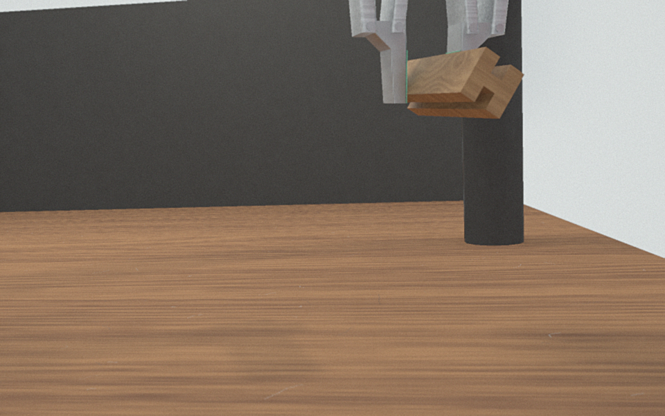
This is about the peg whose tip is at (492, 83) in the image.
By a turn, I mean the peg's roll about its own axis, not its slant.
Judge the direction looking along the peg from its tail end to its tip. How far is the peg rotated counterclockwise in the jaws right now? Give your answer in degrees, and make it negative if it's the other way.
31.1
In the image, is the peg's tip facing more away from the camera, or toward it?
toward
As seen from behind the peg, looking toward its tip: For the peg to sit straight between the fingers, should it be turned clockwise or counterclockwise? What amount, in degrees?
31.1 deg clockwise
